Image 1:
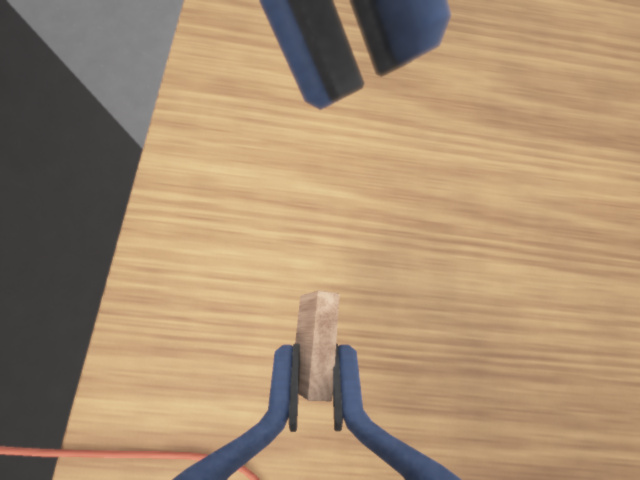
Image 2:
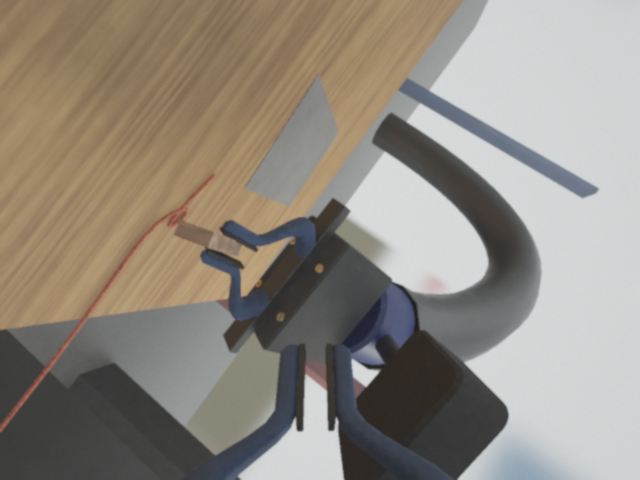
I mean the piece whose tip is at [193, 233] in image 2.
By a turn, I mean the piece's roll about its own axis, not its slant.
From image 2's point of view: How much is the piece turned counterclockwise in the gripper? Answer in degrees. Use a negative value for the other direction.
21
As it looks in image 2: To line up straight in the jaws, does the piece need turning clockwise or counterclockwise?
Clockwise
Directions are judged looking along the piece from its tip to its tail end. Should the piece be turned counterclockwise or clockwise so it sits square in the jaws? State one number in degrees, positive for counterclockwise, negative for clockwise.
-21
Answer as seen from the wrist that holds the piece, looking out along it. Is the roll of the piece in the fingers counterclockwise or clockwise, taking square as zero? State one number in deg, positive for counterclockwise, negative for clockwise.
-21
